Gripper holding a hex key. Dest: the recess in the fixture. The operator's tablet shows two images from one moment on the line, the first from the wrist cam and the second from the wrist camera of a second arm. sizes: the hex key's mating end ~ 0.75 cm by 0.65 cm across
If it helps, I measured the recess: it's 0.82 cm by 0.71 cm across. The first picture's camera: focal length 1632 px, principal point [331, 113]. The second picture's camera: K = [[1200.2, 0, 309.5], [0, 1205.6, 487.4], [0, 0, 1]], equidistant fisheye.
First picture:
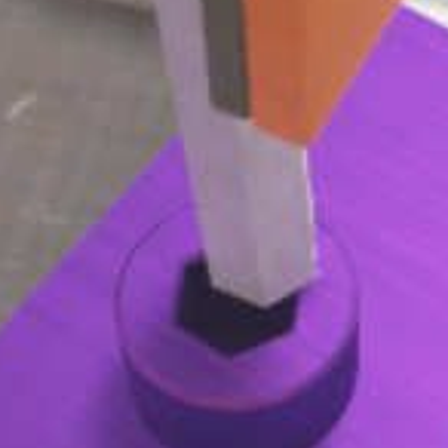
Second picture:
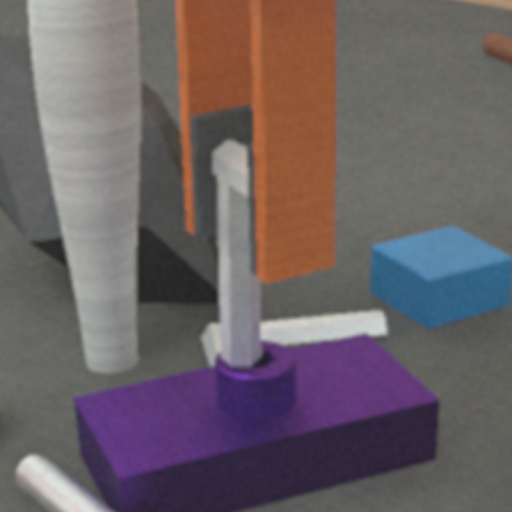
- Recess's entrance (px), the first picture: [236, 294]
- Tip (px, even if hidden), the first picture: [264, 260]
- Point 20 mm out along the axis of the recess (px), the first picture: [218, 102]
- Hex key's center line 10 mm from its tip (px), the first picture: [249, 165]
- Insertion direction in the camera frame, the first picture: [0.00, 0.59, 0.80]
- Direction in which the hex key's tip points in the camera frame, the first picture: [0.05, 0.62, 0.78]
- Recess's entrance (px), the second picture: [255, 357]
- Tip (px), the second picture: [241, 358]
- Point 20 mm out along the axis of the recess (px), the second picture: [252, 259]
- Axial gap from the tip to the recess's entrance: 0 mm
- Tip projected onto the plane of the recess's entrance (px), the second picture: [241, 360]
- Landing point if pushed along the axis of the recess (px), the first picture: [264, 263]
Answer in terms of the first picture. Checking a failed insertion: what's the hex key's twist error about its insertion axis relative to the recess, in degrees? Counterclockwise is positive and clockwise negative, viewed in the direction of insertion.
8°
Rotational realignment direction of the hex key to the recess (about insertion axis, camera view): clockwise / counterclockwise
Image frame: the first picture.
clockwise
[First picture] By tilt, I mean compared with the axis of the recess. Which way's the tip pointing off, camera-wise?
Toward the camera.
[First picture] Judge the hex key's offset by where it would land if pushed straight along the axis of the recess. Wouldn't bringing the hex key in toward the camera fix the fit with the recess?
Yes
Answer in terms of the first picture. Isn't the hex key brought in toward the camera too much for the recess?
No
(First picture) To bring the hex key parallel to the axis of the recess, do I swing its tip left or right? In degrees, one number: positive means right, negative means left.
-3
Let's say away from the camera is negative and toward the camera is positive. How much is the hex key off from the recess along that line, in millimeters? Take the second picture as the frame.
+1 mm
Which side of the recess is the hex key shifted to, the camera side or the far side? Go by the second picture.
The camera side, 1 mm.
